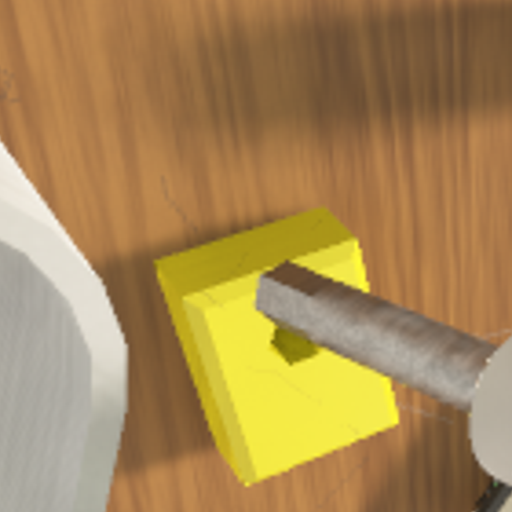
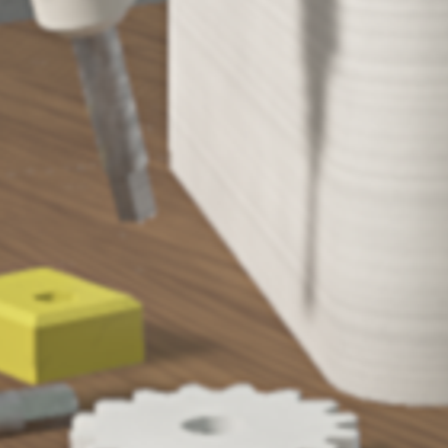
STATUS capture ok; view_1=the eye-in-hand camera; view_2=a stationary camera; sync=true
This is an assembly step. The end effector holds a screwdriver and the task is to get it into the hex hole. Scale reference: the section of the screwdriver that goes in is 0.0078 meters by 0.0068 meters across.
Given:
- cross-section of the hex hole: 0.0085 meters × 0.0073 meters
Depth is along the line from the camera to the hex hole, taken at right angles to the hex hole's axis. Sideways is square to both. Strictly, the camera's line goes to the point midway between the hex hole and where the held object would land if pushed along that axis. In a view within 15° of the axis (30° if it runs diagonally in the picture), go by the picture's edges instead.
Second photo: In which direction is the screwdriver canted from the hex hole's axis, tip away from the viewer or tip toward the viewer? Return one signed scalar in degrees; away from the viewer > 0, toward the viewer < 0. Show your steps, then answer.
If it were straight, the screwdriver would be seen about 77° from end-on
It's seen about 65° from end-on
Its back end leans 77 - 65 = 12° toward the viewer, so its tip points away from the viewer
Final answer: 12
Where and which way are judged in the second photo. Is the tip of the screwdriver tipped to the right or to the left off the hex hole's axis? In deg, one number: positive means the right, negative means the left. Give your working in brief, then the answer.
Tip at [137, 215]
30 mm back along its center line: [100, 64]
If it were straight, that would be at [135, 49]
The difference has a component of 35.1 px to the left
At about 5.81 px/mm, that's 35.1 / 5.81 = 6.0 mm
Its back end leans asin(6.0 / 30) = 12° that way, so its tip points to the right
Final answer: 12
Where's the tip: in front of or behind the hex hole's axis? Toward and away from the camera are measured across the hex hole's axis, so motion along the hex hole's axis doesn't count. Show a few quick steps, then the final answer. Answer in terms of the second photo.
The second photo: tip at [137, 215], hex hole at [54, 296]
The first photo: tip at [278, 291], hex hole at [298, 338]
Let g be the gap along the axis, d the offset away from the second photo's camera, and s the offset to the right in the second photo
s ≈ 15.1 mm
In the second photo it looks 14.2 mm out along the axis: 0.97 g + 0.26 d = 14.2
In the first photo it looks 1.8 mm across the axis (right is positive): -0.82 d - 0.58 s = 1.8
Solving: g = 18.1 mm, d = -12.9 mm
Final answer: In front
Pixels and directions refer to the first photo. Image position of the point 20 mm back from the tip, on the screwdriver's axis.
[394, 341]
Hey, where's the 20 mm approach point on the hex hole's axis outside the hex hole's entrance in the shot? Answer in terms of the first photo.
[361, 410]
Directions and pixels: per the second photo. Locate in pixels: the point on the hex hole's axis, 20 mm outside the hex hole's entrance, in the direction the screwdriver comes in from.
[52, 192]
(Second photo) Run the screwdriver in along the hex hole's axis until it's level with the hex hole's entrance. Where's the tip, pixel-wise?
[138, 312]
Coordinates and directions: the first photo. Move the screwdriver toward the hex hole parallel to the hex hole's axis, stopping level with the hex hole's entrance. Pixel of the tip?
[221, 227]
